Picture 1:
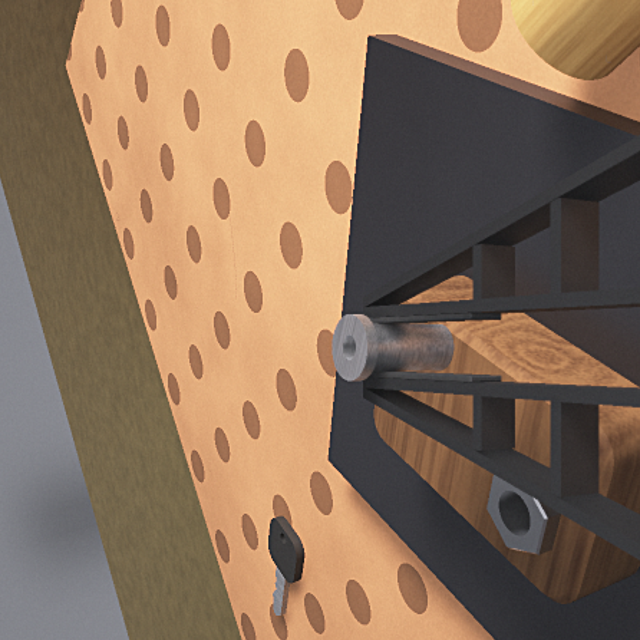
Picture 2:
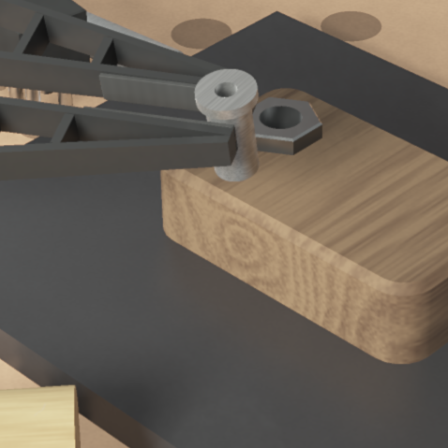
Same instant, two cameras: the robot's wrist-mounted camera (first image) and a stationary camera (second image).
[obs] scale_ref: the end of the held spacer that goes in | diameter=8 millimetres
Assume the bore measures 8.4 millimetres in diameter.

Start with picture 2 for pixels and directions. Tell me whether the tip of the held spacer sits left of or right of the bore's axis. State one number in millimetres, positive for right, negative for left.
-8.2
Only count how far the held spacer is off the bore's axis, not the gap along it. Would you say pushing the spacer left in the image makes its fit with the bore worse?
Yes
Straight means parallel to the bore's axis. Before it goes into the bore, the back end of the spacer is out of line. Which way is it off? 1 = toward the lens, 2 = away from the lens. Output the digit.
1
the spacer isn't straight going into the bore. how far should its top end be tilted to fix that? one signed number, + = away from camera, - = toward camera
+10°
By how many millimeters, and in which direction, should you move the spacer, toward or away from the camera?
31.0 mm away from the camera
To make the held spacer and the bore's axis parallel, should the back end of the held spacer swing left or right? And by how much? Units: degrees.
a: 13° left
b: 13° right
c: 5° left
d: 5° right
d
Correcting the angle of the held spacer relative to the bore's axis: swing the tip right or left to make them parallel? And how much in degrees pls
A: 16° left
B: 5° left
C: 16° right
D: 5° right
B
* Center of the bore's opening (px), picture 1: (514,513)
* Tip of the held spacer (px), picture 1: (439,347)
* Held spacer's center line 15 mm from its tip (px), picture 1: (365,347)
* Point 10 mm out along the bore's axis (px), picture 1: (470,529)
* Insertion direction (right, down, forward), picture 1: [0.86, -0.19, 0.48]
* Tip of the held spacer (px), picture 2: (236,165)
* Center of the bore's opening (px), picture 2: (280,117)
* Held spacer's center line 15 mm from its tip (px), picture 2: (227,103)
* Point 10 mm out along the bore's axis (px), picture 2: (280,73)
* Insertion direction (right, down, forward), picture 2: [0.02, 0.84, 0.54]
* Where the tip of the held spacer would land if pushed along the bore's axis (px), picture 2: (237,210)
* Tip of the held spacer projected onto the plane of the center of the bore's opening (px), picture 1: (483,337)
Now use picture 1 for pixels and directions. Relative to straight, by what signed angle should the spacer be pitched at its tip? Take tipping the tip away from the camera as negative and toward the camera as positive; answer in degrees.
+5°
